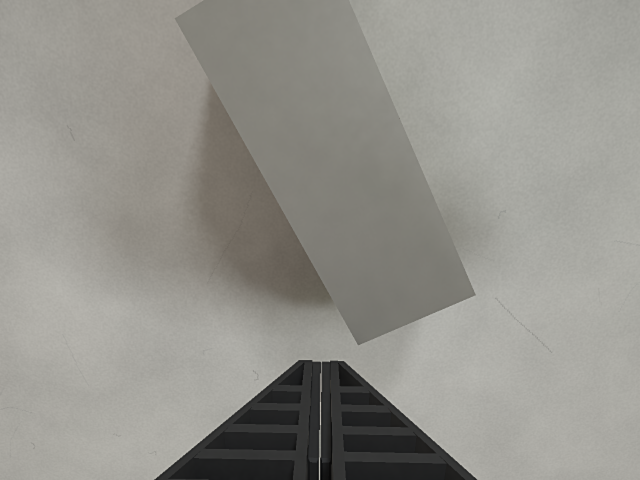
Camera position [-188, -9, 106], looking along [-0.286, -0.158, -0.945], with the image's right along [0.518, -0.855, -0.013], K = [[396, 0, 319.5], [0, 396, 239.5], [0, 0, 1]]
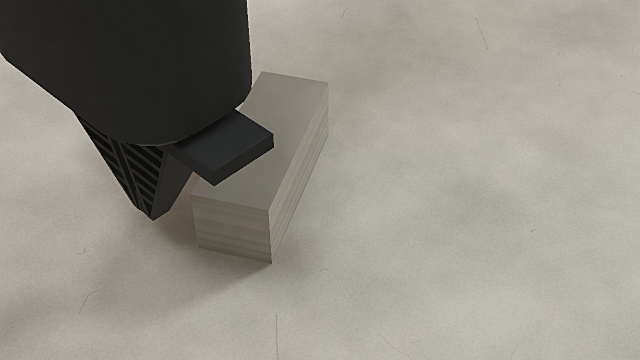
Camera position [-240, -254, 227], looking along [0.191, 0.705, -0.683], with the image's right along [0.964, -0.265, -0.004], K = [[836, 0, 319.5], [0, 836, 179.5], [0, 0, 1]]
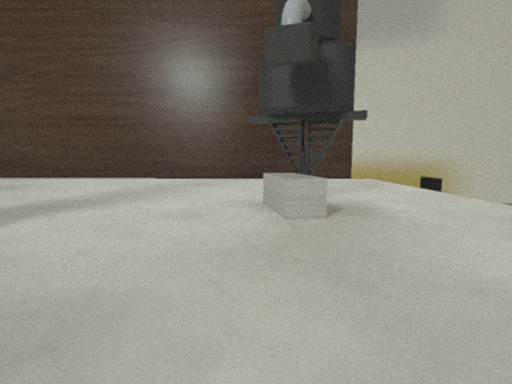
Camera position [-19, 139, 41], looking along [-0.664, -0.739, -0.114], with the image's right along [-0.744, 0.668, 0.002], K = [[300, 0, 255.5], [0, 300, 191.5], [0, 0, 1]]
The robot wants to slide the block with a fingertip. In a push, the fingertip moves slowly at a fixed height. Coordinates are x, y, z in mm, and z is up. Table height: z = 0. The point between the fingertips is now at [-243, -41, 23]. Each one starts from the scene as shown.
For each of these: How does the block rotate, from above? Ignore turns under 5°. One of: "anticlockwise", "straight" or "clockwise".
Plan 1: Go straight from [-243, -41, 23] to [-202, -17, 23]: anticlockwise
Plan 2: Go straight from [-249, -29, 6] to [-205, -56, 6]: anticlockwise
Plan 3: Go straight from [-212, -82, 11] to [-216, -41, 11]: clockwise
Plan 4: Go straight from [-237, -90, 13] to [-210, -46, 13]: straight
